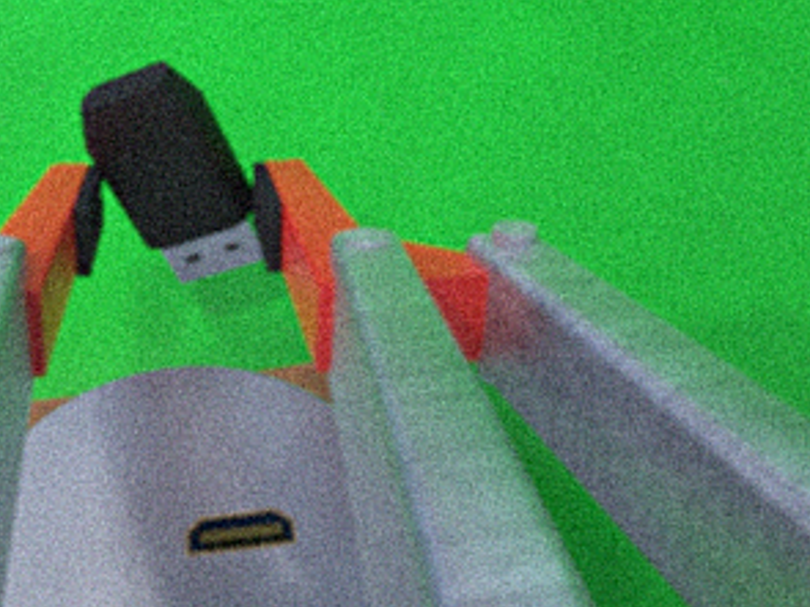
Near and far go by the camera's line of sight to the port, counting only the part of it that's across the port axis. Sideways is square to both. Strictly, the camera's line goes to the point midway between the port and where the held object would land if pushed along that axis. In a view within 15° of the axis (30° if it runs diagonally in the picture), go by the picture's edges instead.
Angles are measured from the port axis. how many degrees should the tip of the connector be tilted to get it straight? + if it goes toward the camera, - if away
-20.7°
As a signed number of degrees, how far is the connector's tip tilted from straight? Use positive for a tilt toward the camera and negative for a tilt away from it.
+20.7°
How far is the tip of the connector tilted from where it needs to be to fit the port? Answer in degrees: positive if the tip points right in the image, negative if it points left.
+5.1°
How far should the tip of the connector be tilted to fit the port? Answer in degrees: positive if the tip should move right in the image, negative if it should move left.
-5.1°
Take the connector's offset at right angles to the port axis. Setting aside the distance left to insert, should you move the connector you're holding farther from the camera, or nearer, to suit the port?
Nearer
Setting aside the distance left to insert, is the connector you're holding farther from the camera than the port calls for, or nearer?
Farther
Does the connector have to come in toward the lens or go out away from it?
in
